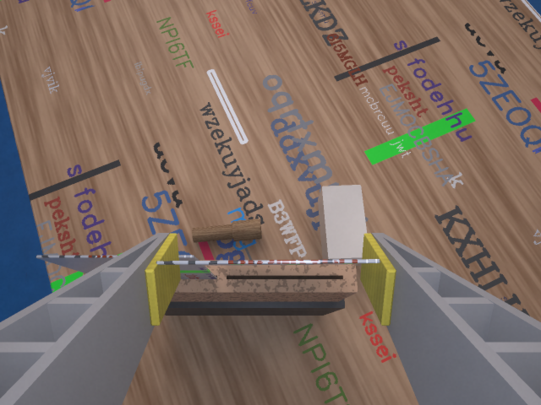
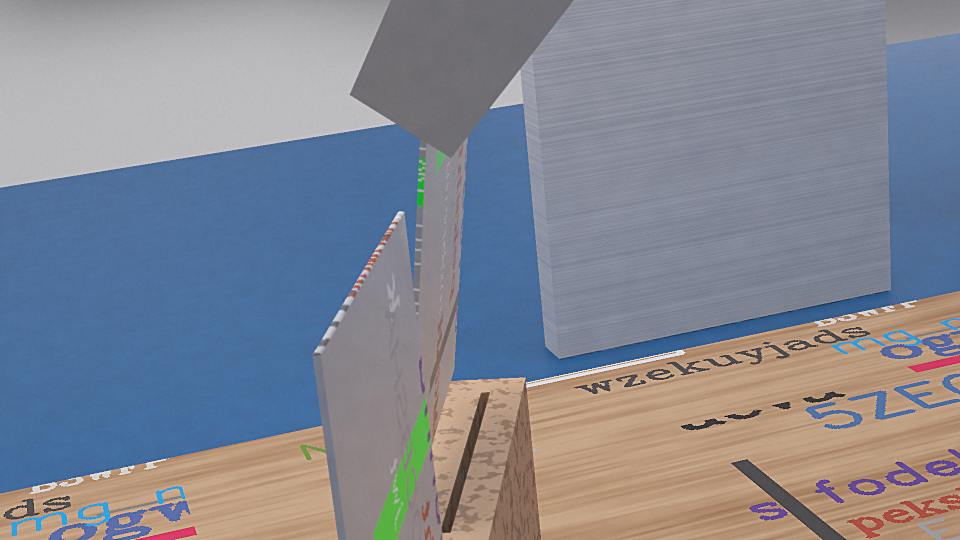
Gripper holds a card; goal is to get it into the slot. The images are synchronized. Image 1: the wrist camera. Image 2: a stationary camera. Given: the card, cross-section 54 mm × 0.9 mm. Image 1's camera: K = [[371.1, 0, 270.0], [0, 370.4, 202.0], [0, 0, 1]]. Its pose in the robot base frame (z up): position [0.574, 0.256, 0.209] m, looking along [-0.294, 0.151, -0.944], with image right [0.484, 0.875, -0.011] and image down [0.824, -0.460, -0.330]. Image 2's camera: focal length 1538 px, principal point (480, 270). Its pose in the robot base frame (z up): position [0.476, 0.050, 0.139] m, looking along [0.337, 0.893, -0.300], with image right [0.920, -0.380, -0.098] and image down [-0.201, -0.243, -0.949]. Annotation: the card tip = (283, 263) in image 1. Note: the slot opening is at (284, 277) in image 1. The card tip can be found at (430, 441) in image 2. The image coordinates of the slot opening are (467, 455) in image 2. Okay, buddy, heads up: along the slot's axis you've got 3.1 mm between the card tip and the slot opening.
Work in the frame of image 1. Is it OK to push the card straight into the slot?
Not yet. Tilt the card's upper end 4 degrees to the right and 10 degrees toward the top of the picture, pivoting on its lower end. Shift the card 1 mm to the right and 6 mm toward the bottom of the picture. Then push it straight in.
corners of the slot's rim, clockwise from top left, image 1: (227, 275), (341, 275), (341, 279), (227, 279)
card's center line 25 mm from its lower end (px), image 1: (280, 263)
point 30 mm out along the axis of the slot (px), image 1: (286, 266)
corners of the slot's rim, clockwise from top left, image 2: (480, 393), (489, 393), (451, 530), (440, 531)
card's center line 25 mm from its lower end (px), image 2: (437, 304)
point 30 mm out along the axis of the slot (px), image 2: (448, 285)
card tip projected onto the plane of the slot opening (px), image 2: (432, 458)
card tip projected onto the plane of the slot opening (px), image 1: (283, 265)
